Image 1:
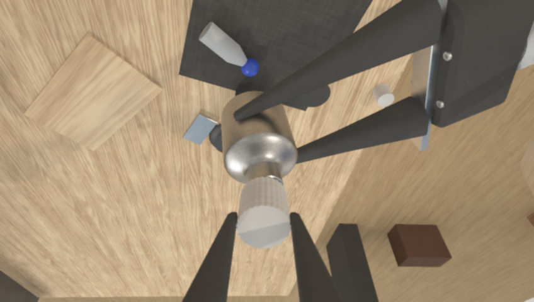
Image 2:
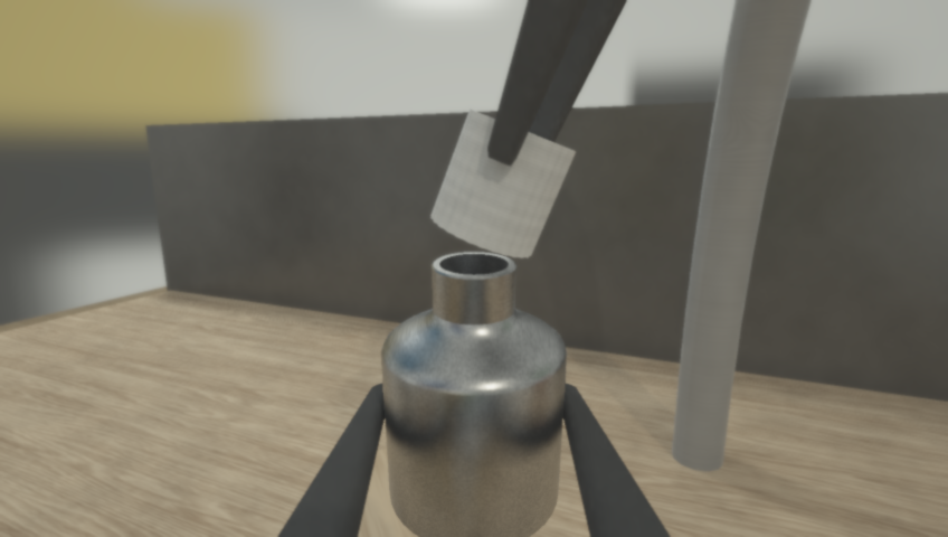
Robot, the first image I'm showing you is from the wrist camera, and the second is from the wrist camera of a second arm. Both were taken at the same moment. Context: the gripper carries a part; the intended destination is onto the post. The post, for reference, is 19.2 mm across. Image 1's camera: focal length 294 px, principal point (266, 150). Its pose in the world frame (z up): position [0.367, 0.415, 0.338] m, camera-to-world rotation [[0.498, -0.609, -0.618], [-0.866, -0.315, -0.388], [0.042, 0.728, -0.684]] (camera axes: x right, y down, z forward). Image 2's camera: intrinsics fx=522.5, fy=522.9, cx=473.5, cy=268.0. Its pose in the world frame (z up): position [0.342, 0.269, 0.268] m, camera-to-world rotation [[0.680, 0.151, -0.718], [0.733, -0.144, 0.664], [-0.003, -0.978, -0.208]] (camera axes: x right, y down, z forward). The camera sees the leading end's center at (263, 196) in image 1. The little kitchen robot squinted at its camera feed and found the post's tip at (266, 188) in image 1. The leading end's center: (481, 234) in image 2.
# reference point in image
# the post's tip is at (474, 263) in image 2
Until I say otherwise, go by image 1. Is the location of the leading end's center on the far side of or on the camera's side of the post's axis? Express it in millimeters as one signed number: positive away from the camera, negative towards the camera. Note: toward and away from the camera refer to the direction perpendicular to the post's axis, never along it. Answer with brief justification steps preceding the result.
Image 1: leading end at (263, 196), post at (266, 188)
Image 2: leading end at (481, 234), post at (474, 263)
Let g be the gap along the axis, d the offset away from image 1's camera, and s the offset to the right in image 1
s ≈ -2.1 mm
In image 1 it looks 4.2 mm out along the axis: 0.79 g + 0.61 d + 0.01 s = 4.2
In image 2 it looks 1.7 mm across the axis (right is positive): -0.98 d - 0.2 s = 1.7
Solving: g = 6.4 mm, d = -1.3 mm
Final answer: -1.3
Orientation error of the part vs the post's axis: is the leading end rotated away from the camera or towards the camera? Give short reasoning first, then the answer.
If it were straight, the part would be seen about 54° from end-on
It's seen about 34° from end-on
Its back end leans 54 - 34 = 20° towards the camera, so its leading end points away from the camera
Final answer: Away
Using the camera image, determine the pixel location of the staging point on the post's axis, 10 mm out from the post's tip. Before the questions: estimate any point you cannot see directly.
(269, 203)
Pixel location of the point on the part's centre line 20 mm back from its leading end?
(263, 221)
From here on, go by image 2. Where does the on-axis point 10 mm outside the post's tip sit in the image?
(474, 220)
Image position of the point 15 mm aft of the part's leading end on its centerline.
(506, 172)
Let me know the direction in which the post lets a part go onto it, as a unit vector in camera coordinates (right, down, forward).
[0.00, 0.95, 0.31]
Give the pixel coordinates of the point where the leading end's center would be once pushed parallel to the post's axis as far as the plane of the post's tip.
(481, 261)
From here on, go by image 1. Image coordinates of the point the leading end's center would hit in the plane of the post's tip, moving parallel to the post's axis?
(262, 187)
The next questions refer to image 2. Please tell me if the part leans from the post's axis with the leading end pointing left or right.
Left
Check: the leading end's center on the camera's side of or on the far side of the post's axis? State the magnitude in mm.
Far side, 1.8 mm
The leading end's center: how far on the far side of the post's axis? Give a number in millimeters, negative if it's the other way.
1.8
